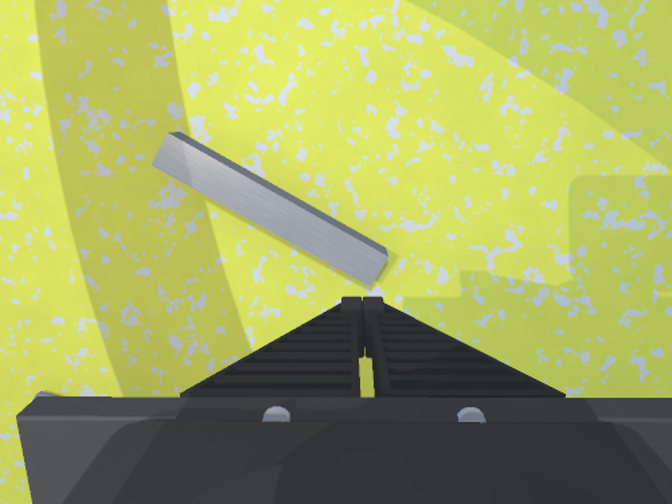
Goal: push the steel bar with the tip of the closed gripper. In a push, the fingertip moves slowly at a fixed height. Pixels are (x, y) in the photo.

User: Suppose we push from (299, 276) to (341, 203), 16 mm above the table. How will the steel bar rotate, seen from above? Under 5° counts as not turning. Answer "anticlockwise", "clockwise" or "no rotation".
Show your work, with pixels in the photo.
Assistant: In the photo, it goes mostly up.
The center of mass is at (274, 208).
The push's line passes right of the center of mass.
Pushing up, right of the center of mass, turns it counterclockwise.
Answer: anticlockwise
